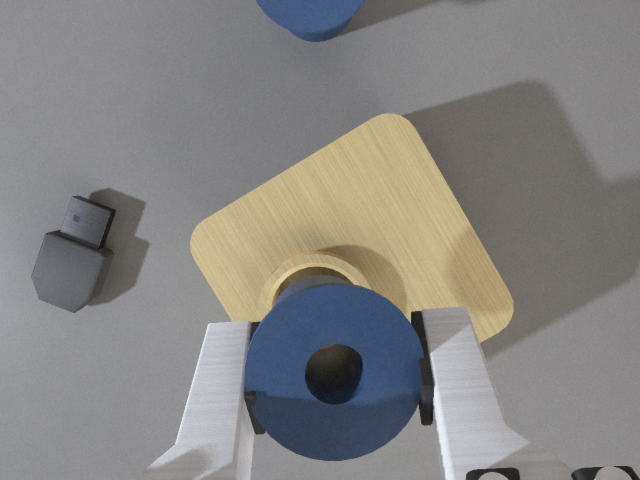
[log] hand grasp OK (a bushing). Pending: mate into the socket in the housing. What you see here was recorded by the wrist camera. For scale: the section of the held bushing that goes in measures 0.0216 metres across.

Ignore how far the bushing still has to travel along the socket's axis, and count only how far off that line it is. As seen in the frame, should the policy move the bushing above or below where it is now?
Below
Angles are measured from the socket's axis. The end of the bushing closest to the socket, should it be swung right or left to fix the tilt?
It should be swung right.
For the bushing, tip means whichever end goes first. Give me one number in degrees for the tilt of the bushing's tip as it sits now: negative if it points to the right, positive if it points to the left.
+7°
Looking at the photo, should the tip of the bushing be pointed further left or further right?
It should be pointed further right.
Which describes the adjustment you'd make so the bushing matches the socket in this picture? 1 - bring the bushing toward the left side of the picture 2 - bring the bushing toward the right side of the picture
1
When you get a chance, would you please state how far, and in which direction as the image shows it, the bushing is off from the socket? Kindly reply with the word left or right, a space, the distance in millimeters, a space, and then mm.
right 2 mm
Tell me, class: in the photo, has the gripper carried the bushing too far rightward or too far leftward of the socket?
It has carried it too far rightward.
